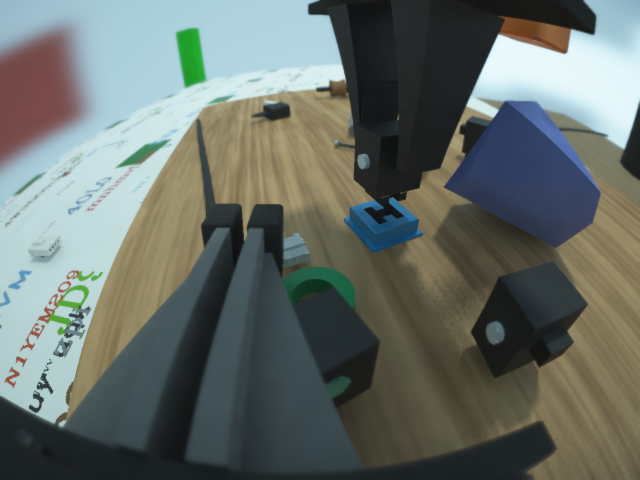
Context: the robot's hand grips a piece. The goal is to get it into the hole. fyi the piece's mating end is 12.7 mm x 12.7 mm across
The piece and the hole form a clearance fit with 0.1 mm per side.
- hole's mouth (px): (383, 212)
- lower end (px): (385, 195)
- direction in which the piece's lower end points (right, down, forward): [0.01, 0.78, 0.63]
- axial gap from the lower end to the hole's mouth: 0.0085 m
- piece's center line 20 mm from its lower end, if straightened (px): (387, 151)
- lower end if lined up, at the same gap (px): (385, 195)
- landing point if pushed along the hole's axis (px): (383, 212)

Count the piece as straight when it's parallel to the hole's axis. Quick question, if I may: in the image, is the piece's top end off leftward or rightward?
It is off 3° rightward.

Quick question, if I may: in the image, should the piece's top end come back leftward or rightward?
It should come back 3° leftward.
